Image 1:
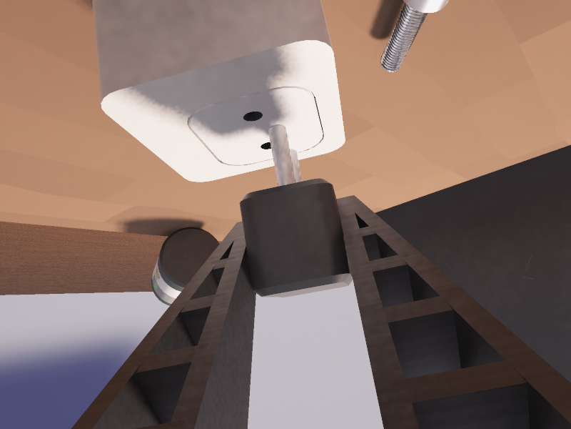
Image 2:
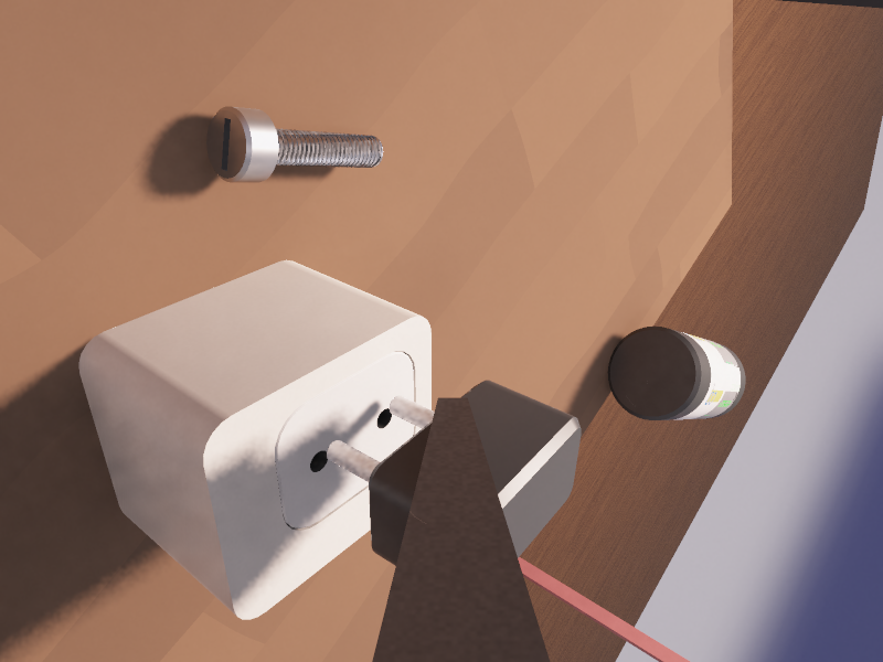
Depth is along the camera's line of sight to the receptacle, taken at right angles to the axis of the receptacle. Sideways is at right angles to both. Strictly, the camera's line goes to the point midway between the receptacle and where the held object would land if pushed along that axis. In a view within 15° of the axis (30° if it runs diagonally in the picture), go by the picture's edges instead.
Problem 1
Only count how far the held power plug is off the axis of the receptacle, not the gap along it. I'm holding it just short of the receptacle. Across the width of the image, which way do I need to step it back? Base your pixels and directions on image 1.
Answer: To the left.

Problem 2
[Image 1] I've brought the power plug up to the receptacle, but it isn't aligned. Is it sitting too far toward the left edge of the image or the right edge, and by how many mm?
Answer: The right edge, 5.2 mm

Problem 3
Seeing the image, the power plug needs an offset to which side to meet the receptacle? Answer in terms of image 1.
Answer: The left

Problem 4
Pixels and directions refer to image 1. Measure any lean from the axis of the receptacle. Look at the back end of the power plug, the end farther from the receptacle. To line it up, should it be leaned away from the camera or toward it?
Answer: Toward it
